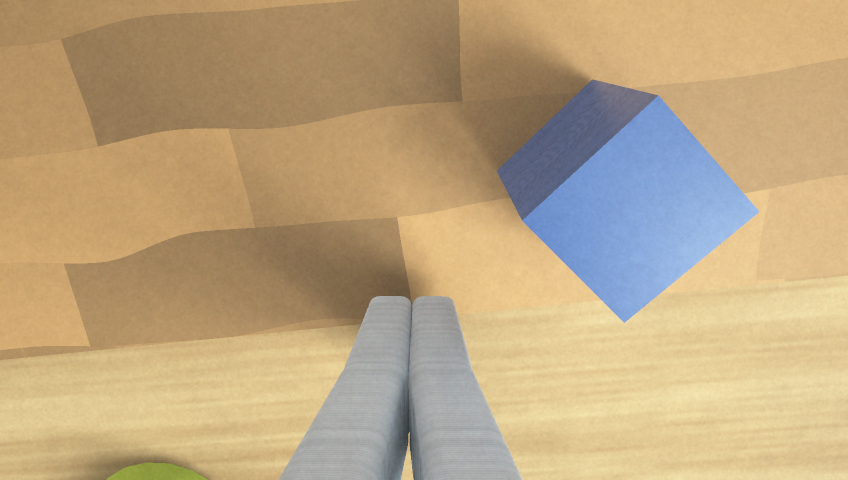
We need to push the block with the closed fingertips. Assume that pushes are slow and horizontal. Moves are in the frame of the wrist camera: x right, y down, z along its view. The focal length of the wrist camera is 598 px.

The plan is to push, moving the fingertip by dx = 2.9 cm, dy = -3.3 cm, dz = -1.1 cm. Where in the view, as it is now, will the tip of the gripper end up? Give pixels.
(561, 177)

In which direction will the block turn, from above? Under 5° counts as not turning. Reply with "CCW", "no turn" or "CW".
CW
